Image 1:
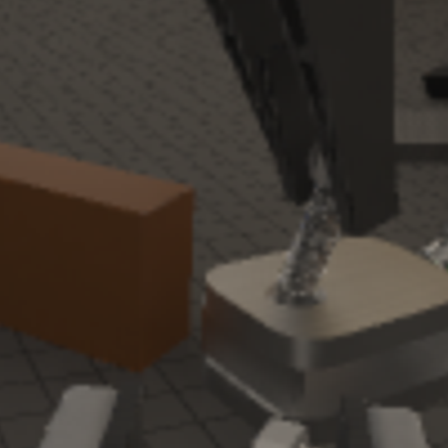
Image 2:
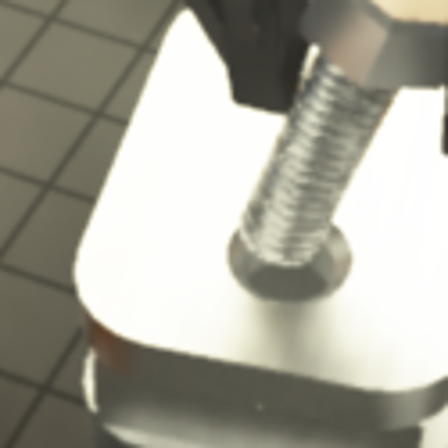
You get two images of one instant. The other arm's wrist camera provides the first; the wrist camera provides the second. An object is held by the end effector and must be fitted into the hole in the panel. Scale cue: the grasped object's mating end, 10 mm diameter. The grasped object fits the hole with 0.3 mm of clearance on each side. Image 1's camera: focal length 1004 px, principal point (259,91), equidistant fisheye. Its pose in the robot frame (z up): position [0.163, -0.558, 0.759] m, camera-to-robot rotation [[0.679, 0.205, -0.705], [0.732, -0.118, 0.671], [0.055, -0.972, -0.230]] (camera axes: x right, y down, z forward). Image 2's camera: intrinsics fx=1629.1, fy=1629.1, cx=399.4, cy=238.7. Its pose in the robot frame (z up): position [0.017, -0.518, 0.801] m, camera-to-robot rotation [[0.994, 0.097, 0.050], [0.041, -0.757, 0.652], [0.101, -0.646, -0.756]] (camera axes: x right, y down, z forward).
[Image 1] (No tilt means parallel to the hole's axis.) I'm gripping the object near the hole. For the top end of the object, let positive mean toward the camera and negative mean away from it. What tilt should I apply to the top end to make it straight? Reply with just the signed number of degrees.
-7
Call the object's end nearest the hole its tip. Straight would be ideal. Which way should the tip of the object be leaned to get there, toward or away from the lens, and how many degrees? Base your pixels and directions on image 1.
Toward the lens, 7°
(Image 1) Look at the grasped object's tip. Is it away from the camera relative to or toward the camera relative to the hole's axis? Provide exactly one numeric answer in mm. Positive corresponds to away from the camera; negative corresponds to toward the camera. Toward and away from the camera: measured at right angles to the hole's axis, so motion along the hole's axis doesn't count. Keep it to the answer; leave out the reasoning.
2
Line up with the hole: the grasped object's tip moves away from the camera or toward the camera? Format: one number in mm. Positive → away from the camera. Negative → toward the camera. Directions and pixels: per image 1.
-2
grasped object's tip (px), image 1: (296,284)
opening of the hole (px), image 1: (296,293)
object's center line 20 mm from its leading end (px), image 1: (326,214)
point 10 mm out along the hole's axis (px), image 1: (299,255)
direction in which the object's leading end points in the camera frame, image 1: [-0.33, 0.88, 0.34]
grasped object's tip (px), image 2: (277,234)
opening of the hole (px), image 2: (290,255)
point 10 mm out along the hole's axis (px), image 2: (294,196)
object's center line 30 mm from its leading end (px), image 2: (376,34)
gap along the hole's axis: 2 mm
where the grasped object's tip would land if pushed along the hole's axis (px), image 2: (276,243)
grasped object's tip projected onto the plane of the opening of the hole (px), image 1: (296,289)
